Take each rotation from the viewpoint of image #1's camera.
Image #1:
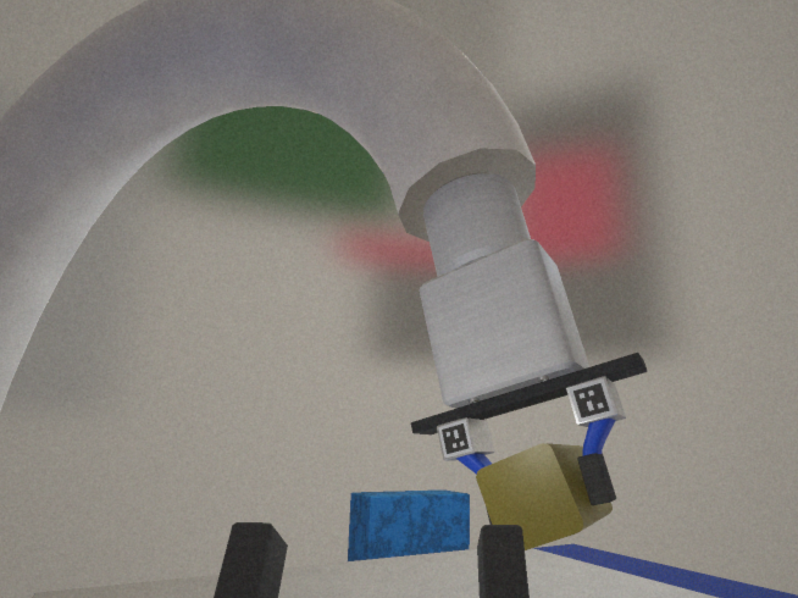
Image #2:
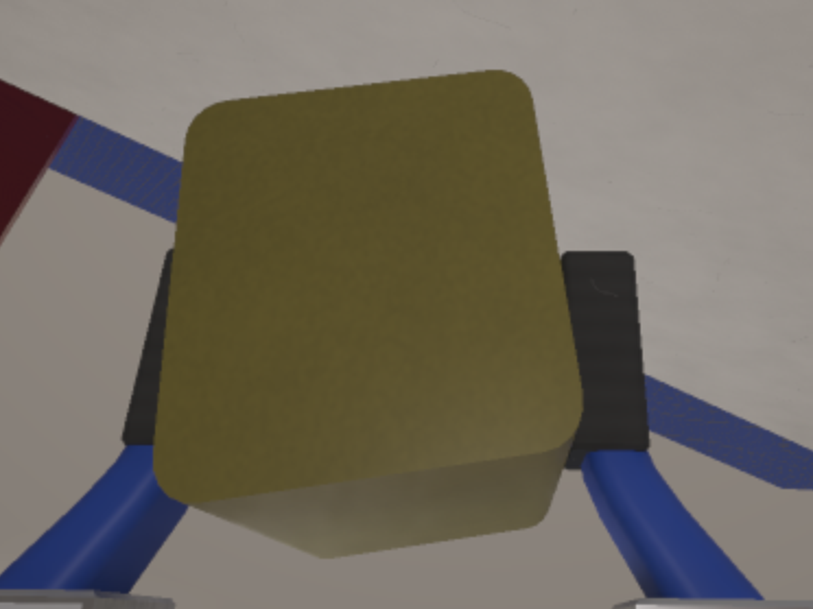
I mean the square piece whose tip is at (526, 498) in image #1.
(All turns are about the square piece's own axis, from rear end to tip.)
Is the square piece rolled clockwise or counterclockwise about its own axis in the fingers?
Counterclockwise
